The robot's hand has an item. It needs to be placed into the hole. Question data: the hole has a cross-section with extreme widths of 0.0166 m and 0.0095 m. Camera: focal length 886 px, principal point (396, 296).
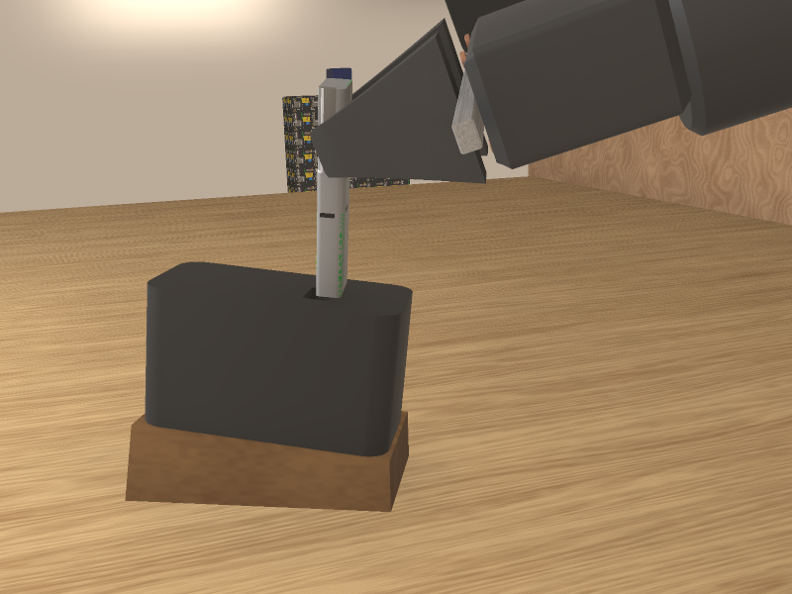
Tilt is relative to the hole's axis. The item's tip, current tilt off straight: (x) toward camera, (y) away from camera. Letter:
y
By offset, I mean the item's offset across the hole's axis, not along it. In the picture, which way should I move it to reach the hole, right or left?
left
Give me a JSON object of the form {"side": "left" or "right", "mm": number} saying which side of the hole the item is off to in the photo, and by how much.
{"side": "right", "mm": 3.7}
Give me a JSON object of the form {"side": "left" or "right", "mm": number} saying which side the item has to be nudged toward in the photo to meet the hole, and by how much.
{"side": "left", "mm": 3.7}
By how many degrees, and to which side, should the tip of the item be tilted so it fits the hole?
2.7° to the left
